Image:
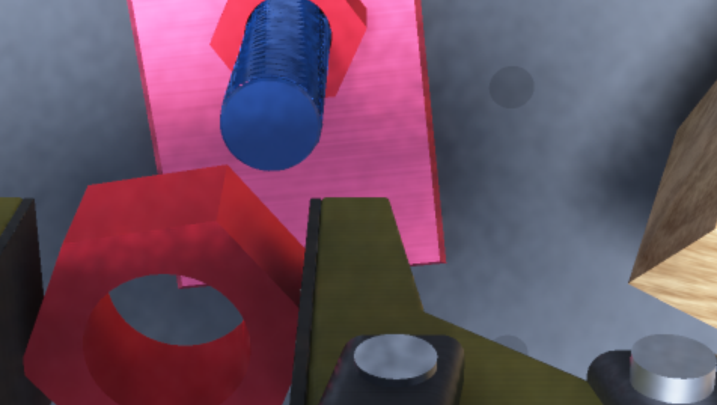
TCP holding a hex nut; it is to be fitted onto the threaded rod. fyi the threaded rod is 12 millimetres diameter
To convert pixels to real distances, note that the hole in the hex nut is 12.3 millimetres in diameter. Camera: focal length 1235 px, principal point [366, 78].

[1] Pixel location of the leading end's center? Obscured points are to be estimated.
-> [182, 280]
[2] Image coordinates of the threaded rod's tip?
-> [270, 125]
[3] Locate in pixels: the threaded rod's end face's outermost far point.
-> [258, 170]
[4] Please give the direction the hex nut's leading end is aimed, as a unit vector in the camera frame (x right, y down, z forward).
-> [-0.03, -0.34, 0.94]
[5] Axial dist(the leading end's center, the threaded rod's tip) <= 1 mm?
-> no
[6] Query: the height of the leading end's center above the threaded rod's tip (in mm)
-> 41.4 mm
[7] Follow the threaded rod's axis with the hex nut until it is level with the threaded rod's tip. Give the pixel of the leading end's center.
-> [234, 102]
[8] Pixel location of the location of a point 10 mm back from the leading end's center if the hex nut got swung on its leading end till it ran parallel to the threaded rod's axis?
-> [163, 345]
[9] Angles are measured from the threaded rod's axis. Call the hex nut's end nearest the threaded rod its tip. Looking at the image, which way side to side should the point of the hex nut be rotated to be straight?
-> Right
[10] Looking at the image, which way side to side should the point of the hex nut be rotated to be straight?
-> Right
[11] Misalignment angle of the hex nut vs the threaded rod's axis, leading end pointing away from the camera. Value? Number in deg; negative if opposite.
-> 0
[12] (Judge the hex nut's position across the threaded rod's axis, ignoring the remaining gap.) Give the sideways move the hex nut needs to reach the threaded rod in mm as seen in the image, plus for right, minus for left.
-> +4.6 mm
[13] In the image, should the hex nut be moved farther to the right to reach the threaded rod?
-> Yes
